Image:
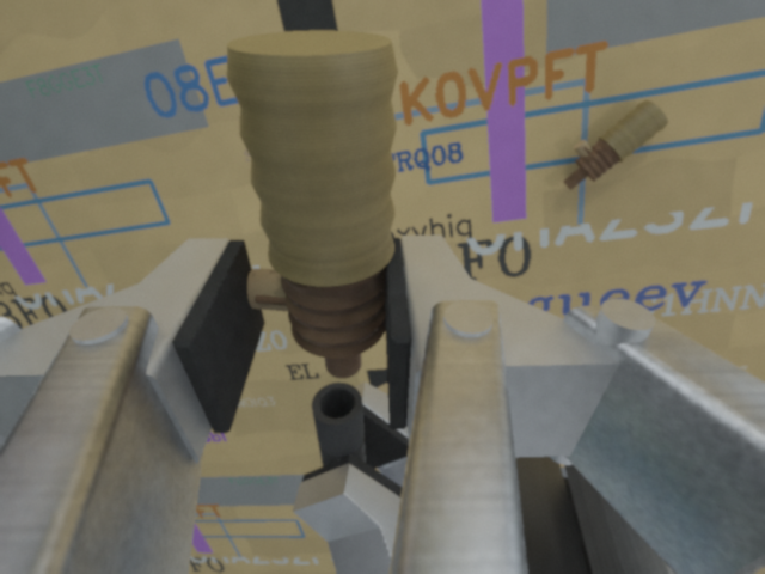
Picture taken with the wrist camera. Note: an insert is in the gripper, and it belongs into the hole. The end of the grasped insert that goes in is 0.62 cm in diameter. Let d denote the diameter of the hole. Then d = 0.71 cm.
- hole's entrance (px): (337, 402)
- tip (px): (343, 364)
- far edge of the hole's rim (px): (335, 388)
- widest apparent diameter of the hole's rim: 36 px
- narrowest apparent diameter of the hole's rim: 29 px
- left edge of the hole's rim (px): (319, 405)
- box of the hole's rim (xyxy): [319, 388, 354, 417]
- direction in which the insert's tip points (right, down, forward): [0.00, 0.77, 0.64]

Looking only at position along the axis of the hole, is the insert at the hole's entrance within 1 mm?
no
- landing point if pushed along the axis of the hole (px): (348, 416)

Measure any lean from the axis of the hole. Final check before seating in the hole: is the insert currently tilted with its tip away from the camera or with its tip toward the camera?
It is tilted with its tip 2° away from the camera.

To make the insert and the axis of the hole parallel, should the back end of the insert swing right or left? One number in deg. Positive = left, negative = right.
0

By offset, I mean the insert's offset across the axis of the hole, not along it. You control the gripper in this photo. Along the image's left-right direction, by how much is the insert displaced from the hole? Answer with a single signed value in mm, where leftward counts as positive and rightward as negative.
-2.0 mm

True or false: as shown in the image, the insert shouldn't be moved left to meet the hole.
False

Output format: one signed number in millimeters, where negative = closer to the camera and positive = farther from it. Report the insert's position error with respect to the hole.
-3.6

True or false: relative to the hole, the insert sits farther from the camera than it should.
False
